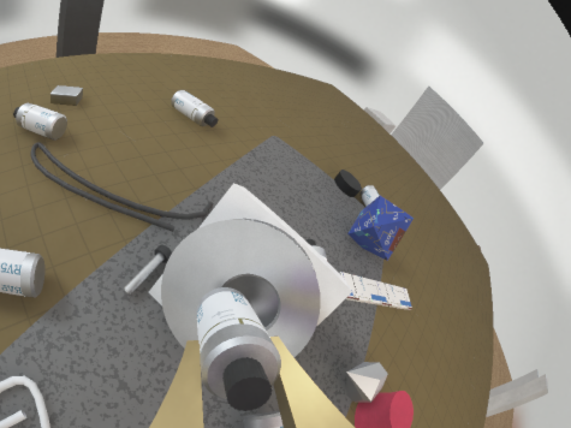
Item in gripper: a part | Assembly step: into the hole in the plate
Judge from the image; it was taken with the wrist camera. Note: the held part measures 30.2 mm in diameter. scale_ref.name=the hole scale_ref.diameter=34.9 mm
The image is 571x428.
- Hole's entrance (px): (248, 305)
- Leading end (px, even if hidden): (222, 311)
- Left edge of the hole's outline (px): (219, 302)
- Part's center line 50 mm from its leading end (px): (238, 358)
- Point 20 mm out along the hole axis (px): (240, 318)
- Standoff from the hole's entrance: 0.7 cm
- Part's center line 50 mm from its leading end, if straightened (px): (188, 354)
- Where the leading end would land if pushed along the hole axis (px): (226, 307)

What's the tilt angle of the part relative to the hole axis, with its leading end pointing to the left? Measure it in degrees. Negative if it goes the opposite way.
23

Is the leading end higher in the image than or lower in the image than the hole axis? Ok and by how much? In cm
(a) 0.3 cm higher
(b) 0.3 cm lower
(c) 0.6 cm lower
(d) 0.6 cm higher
b

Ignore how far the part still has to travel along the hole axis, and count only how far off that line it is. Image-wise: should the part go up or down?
Up
